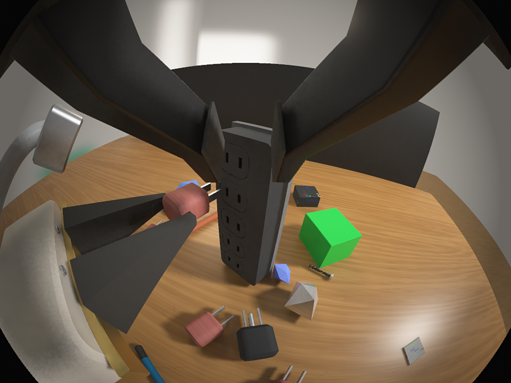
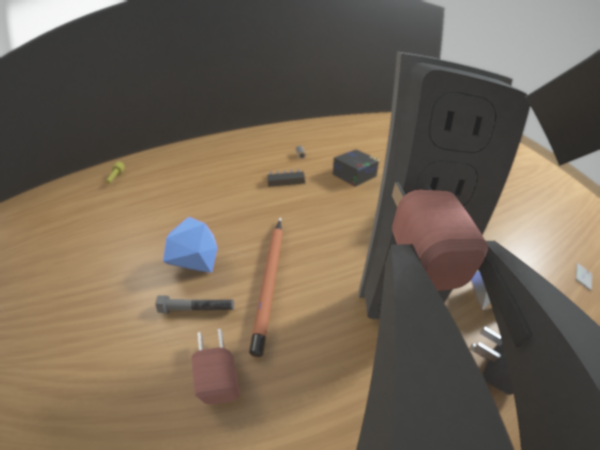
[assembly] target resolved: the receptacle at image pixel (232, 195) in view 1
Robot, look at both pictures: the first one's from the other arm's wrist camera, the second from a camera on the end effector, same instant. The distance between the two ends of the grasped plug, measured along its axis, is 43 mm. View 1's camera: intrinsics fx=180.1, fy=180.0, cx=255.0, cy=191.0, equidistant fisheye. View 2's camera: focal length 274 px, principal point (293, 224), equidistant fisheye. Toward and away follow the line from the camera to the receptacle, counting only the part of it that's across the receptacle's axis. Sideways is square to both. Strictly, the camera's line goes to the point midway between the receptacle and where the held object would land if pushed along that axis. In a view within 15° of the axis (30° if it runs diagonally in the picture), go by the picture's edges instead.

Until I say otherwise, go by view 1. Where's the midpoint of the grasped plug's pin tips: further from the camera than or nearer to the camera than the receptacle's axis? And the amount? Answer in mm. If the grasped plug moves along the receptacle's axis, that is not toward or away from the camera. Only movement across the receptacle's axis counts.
14.2 mm further
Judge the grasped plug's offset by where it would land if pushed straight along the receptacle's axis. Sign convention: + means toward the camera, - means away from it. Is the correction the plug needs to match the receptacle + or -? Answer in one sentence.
The correction is +.
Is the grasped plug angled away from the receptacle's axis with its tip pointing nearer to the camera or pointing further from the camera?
further
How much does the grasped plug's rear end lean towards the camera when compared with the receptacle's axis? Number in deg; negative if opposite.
3
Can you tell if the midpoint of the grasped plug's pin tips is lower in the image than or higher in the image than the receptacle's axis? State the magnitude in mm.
10.2 mm higher
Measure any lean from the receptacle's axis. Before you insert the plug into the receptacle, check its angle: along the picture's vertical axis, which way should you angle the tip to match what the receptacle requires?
Down
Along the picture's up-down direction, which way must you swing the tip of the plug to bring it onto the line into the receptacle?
Downward
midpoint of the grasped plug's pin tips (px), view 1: (215, 188)
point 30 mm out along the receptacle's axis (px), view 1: (199, 213)
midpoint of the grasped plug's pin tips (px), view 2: (409, 189)
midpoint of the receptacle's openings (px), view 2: (447, 186)
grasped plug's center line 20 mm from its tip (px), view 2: (427, 221)
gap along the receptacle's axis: 1.7 mm
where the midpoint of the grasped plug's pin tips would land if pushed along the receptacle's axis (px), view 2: (408, 186)
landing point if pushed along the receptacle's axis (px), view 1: (217, 188)
